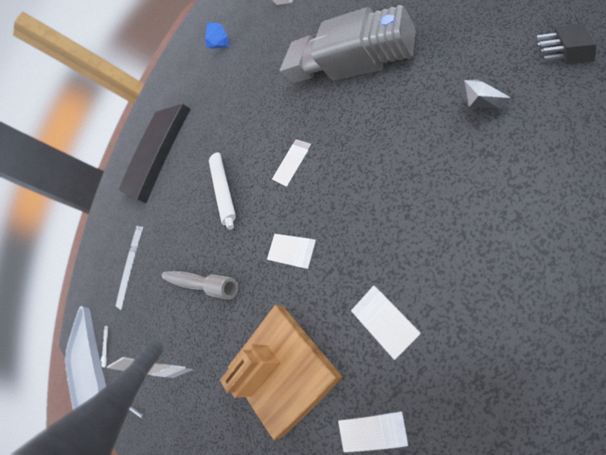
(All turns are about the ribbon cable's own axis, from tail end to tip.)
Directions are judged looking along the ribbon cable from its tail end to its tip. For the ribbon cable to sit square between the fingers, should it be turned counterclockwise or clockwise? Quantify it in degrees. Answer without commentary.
24° counterclockwise
